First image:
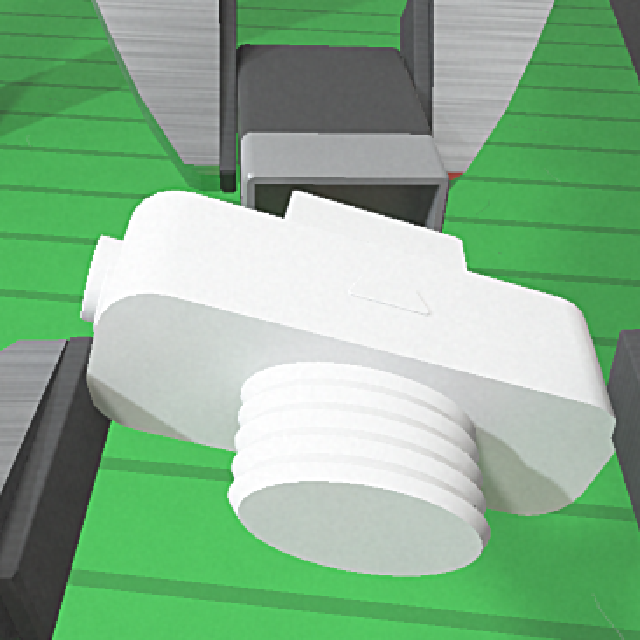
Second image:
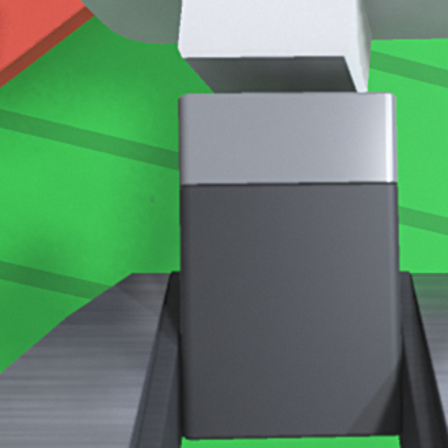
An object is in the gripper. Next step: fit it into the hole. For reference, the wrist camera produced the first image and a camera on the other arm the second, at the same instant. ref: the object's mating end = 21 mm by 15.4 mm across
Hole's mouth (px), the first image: [344, 243]
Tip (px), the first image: [358, 263]
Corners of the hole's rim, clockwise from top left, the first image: [254, 183], [440, 184], [423, 296], [255, 299]
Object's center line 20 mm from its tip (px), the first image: [359, 370]
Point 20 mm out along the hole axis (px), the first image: [363, 343]
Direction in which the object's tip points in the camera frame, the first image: [0.00, -0.68, 0.73]
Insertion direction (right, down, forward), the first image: [-0.11, -0.68, 0.73]
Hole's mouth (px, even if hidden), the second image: [286, 119]
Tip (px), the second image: [276, 81]
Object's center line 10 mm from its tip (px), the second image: [284, 5]
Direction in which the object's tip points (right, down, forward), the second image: [-0.09, 0.99, -0.04]
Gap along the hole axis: 4.9 mm
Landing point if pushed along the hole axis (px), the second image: [277, 119]
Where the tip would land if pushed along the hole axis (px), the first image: [353, 241]
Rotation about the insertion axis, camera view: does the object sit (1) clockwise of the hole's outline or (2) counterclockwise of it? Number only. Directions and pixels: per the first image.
1
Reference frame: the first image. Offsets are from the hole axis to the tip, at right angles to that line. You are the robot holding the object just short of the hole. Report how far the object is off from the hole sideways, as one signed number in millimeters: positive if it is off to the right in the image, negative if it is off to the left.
+1.2 mm
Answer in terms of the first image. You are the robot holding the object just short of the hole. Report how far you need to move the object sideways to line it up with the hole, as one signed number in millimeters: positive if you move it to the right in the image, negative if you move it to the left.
-1.2 mm
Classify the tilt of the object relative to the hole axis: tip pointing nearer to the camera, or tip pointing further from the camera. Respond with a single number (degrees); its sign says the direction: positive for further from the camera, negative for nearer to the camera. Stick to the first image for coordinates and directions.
1
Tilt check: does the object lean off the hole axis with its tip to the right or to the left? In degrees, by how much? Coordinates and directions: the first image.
6° right
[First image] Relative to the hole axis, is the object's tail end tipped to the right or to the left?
Left
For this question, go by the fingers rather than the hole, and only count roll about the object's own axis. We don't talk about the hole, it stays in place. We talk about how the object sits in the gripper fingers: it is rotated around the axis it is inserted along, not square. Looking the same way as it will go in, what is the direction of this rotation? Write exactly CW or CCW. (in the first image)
CW
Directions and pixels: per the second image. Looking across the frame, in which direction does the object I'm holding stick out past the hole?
To the left.
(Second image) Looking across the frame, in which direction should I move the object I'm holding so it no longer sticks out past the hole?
To the right.
